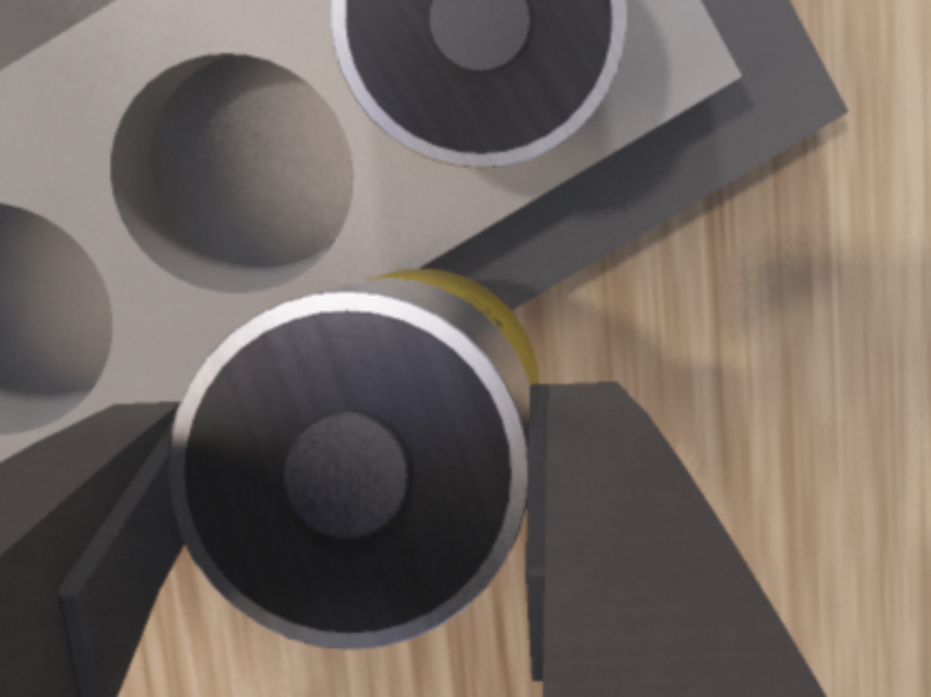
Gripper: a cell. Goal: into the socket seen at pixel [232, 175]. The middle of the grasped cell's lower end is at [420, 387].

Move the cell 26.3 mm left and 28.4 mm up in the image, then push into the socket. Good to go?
Not yet. Swing the cell's back end 4 degrees right and 7 degrees down in the image, pivoting on its tip. Then make that move, and guide it straight in.

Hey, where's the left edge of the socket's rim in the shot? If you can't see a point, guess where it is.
[110, 176]

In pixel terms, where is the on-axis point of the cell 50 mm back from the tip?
[366, 451]

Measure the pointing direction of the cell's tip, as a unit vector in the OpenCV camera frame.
[0.00, -0.07, 1.00]

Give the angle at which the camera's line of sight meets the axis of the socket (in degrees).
12 degrees

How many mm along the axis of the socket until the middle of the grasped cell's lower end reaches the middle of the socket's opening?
Can't tell exactly when looking along the axis: about 6 to 26 mm. A side view would help.

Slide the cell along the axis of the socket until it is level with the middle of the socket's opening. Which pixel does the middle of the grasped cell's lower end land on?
[423, 368]

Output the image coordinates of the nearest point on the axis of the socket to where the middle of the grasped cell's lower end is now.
[216, 183]

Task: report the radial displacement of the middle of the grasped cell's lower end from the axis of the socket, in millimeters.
38.7 mm
